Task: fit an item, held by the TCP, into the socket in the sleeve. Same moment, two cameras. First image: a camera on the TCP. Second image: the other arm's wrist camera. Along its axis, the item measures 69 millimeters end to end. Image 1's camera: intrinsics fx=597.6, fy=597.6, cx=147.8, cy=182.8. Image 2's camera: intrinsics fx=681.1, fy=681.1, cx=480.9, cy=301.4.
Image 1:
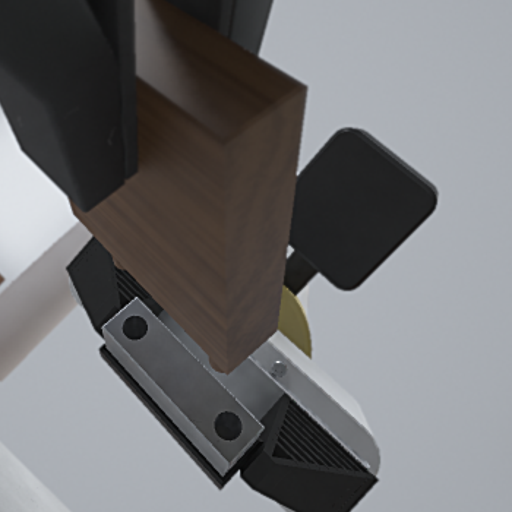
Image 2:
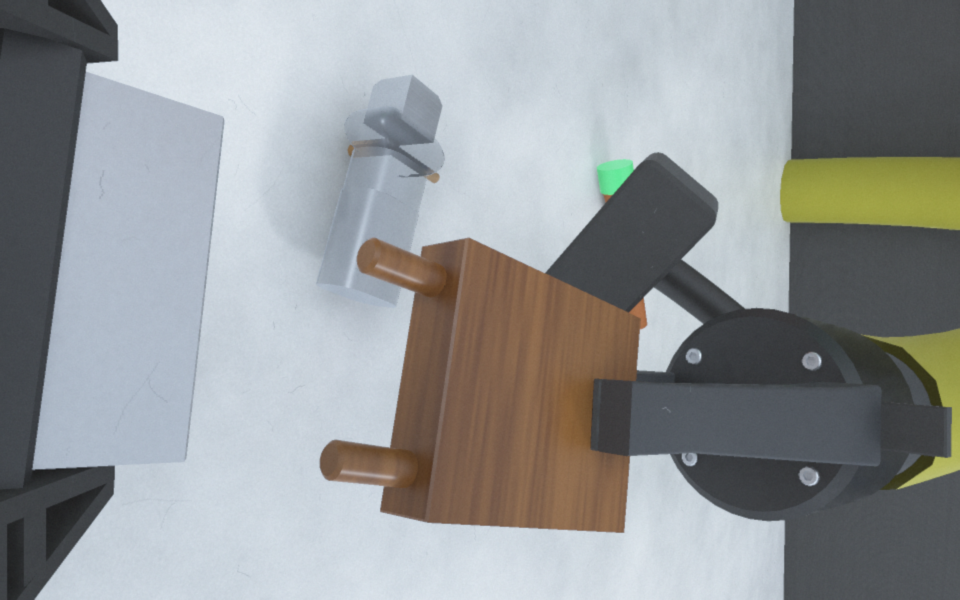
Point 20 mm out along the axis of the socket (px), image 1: [182, 346]
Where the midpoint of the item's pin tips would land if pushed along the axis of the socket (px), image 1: [170, 343]
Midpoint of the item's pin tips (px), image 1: [171, 306]
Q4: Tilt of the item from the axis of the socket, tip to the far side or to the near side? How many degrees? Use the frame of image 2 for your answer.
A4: 1° to the far side
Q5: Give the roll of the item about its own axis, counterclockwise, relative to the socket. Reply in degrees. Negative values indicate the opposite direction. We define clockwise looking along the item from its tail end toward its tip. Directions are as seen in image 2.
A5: -3
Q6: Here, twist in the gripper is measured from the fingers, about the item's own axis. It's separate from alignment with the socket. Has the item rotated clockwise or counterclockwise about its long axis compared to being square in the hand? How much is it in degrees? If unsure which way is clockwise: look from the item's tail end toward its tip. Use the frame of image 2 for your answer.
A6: 3° clockwise
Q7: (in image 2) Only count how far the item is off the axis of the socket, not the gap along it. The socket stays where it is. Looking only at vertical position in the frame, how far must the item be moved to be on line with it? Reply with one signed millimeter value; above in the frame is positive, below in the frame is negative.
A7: +6.5 mm
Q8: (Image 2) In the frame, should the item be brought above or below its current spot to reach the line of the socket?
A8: Above
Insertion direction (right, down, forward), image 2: [-0.69, -0.12, -0.71]
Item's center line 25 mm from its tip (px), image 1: [160, 236]
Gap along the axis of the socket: 22.4 mm
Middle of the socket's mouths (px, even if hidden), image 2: [187, 286]
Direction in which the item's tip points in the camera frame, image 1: [0.11, 0.64, 0.76]
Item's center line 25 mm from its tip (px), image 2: [467, 384]
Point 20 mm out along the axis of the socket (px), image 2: [324, 305]
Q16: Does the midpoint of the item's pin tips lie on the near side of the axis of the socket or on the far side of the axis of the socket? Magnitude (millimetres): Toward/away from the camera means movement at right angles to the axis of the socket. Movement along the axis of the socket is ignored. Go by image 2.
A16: 3.8 mm to the near side
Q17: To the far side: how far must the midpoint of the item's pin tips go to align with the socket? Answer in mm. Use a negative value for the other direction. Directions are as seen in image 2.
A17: 3.8
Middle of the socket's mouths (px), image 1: [179, 374]
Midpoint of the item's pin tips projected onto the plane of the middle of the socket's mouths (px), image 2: [193, 340]
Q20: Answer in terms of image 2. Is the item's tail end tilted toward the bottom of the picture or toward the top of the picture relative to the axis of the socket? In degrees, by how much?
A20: 8° down
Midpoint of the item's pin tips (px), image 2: [347, 353]
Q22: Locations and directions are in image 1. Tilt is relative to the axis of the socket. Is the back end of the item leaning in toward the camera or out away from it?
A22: away
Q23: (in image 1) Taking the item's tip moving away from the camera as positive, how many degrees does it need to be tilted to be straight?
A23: 6°
